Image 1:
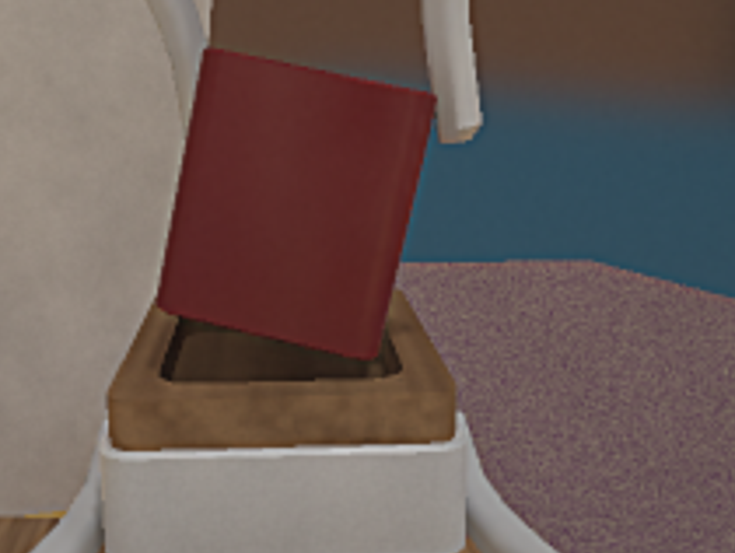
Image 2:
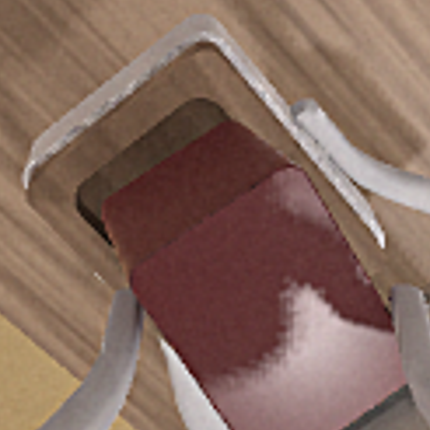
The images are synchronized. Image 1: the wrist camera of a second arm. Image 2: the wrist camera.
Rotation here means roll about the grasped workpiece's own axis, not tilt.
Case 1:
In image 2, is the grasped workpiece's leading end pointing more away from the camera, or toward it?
Away
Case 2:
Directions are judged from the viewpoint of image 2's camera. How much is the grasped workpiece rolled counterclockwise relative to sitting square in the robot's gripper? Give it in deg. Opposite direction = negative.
30
